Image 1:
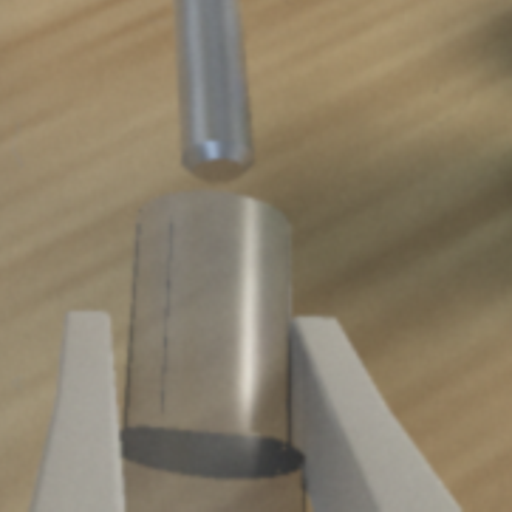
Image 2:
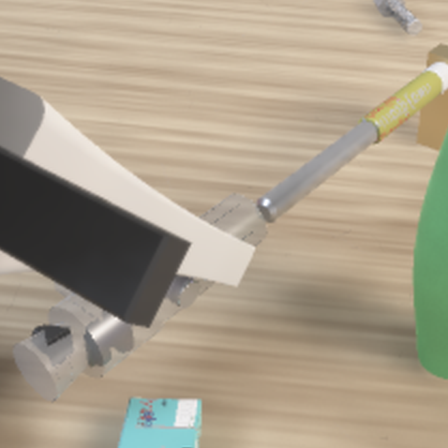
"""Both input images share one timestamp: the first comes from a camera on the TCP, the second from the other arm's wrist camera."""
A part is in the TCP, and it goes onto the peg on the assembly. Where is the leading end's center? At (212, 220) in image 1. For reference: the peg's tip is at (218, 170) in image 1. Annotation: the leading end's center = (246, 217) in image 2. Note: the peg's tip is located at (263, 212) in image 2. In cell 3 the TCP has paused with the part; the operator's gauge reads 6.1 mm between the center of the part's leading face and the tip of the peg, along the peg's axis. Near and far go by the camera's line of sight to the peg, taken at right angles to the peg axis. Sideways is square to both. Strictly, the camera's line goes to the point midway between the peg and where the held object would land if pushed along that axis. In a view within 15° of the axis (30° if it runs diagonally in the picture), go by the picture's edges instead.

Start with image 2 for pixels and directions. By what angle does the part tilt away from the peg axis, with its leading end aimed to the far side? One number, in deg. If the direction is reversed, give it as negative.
-6
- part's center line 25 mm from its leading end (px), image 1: (204, 497)
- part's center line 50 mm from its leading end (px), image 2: (101, 323)
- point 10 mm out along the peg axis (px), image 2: (240, 230)
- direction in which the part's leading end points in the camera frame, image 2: [0.61, -0.42, 0.68]
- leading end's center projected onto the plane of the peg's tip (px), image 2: (260, 207)
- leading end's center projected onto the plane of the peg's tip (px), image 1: (209, 164)

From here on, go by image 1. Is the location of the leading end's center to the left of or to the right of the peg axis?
left

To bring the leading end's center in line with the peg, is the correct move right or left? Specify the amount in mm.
right, 1 mm

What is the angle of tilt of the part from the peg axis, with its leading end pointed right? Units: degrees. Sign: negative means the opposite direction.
5
